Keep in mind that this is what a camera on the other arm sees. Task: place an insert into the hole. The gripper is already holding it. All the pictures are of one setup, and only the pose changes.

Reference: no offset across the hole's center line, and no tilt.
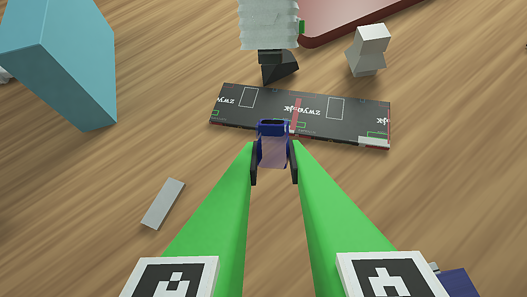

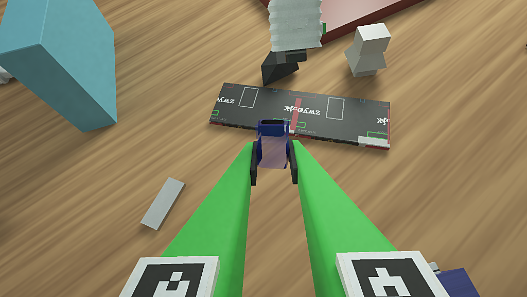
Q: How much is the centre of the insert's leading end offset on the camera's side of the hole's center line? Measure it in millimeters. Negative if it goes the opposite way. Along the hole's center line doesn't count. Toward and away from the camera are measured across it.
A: -19
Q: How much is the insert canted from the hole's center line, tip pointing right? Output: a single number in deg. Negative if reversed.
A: 3
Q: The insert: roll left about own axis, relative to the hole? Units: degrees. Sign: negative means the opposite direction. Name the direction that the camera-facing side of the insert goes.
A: -17
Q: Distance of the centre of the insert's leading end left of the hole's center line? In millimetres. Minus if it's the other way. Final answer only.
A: -12
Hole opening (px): (272, 121)
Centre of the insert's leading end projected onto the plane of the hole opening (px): (295, 110)
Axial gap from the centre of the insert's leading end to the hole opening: 25 mm

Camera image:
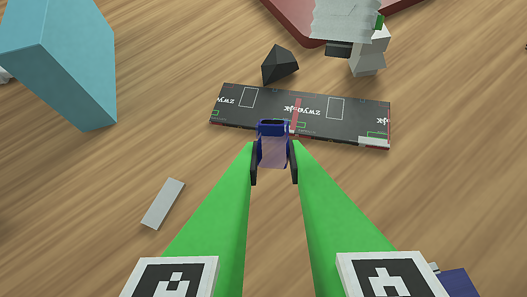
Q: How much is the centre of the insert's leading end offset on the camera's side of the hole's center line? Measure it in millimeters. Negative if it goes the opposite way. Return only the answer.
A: 0
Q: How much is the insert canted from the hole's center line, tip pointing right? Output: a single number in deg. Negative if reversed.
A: -8
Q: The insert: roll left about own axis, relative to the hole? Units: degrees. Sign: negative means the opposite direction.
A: 18
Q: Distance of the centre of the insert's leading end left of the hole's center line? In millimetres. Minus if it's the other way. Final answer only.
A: -28
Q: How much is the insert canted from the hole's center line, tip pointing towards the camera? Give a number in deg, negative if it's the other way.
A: 1
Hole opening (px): (272, 121)
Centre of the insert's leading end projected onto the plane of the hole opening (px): (332, 121)
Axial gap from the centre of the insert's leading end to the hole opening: 29 mm

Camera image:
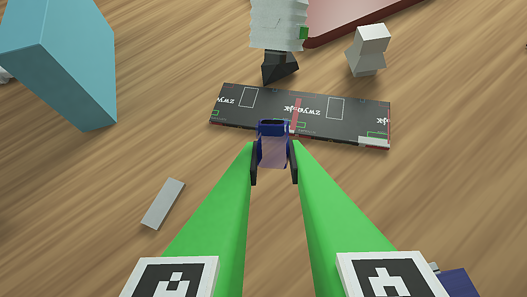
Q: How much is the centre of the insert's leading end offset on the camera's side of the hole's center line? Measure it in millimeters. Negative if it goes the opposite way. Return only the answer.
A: -12
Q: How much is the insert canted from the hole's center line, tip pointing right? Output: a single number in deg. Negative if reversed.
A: -6
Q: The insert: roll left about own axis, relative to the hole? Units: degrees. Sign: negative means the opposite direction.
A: 20
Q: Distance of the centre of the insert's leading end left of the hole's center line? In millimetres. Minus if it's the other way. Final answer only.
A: -2
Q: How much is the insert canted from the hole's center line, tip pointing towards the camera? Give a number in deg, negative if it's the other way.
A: 0
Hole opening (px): (272, 121)
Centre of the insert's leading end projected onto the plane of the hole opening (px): (276, 114)
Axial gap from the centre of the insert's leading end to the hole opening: 26 mm

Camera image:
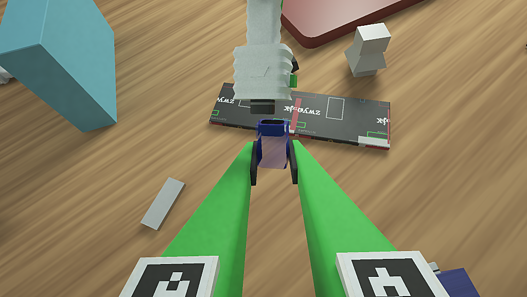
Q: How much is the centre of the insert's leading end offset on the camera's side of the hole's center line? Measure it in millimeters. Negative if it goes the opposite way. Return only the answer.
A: 9
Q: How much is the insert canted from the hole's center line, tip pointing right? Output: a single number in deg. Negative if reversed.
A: -3
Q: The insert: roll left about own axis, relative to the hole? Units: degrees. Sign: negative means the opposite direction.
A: 7
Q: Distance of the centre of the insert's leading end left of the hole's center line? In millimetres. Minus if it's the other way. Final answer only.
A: 4
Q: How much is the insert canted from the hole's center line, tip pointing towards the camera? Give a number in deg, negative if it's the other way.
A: 16
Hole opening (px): (272, 121)
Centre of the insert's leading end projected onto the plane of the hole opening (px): (263, 128)
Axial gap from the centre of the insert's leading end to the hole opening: 7 mm

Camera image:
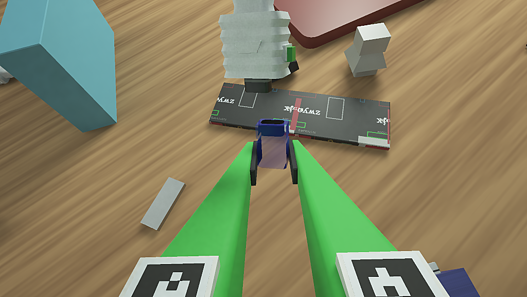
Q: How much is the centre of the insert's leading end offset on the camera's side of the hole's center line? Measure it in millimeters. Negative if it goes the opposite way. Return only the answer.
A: 16
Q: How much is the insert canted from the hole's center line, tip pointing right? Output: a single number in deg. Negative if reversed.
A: 0
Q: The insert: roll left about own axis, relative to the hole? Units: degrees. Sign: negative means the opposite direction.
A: 8
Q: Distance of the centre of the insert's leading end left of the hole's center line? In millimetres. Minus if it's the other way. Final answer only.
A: 6
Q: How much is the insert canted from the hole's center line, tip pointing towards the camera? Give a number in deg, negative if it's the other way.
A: 0
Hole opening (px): (272, 121)
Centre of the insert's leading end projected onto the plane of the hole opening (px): (260, 134)
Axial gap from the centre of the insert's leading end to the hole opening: 18 mm

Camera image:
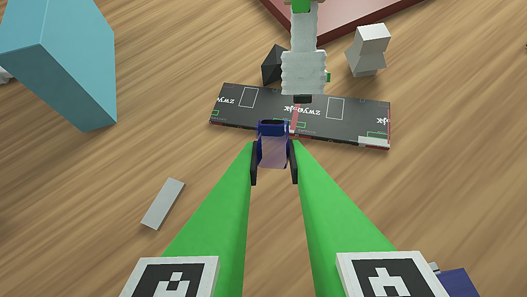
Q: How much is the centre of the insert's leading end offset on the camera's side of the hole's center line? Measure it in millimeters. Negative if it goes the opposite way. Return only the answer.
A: -29
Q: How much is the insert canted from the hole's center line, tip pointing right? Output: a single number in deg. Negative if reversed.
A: 0
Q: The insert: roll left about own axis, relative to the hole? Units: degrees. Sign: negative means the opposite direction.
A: -7
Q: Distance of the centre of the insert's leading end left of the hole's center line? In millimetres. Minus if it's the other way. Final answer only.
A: -16
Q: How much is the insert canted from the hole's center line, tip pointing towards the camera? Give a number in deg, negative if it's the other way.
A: 0
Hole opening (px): (272, 121)
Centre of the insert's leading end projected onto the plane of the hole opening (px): (302, 105)
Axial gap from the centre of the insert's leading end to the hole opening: 2 mm

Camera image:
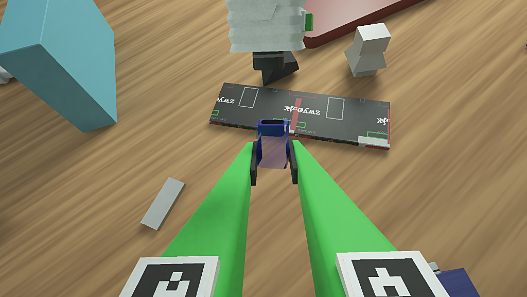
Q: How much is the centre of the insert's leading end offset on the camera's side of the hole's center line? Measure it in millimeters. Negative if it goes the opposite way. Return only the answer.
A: 26
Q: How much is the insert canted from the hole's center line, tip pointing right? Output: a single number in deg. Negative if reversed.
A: 0
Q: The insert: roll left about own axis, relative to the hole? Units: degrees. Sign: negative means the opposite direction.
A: 3
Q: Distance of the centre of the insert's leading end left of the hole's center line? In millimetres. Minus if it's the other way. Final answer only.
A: 1
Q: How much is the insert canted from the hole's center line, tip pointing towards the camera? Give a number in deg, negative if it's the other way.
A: 0
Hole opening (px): (272, 121)
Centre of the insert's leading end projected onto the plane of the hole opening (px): (271, 143)
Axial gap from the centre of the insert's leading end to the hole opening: 28 mm
